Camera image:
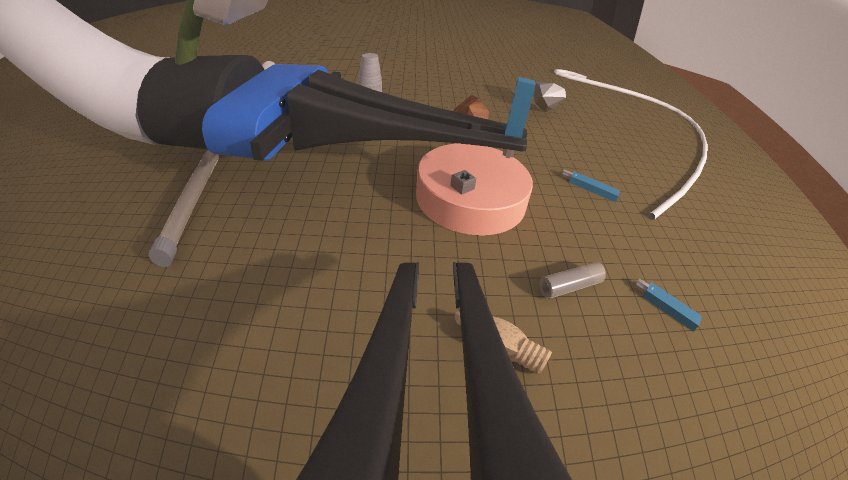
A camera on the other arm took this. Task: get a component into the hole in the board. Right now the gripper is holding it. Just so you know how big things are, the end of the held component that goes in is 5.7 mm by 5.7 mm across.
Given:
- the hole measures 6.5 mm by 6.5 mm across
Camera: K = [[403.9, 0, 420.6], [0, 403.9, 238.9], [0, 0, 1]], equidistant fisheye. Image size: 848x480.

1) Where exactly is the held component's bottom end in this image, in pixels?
(507, 155)
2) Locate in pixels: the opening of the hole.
(464, 175)
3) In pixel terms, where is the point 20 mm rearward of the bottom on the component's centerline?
(516, 123)
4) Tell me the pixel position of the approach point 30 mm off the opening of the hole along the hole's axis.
(471, 128)
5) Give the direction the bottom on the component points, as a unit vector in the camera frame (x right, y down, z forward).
[-0.09, 0.69, 0.72]
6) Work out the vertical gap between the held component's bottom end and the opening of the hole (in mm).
17.3
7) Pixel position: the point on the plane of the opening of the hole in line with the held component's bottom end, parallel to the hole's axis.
(501, 181)
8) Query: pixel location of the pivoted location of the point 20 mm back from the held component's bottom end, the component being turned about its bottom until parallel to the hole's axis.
(514, 122)
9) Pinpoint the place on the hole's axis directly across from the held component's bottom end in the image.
(468, 149)
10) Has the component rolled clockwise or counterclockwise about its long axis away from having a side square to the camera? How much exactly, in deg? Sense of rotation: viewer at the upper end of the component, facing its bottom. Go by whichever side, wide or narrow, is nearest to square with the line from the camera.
Can't tell exactly from this view: somewhere between 5° clockwise and 36° counterclockwise. A closer look or another angle would help.
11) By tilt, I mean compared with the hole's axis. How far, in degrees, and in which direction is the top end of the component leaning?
2° to the right
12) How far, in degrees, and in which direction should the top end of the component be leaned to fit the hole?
2° to the left
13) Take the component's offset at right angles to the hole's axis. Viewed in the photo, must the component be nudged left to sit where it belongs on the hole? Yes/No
Yes
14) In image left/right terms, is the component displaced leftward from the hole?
No
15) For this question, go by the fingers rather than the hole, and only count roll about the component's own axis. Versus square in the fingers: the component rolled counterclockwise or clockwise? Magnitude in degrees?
Unclear from this view: somewhere between 24° clockwise and 17° counterclockwise. A closer look or another angle would help.
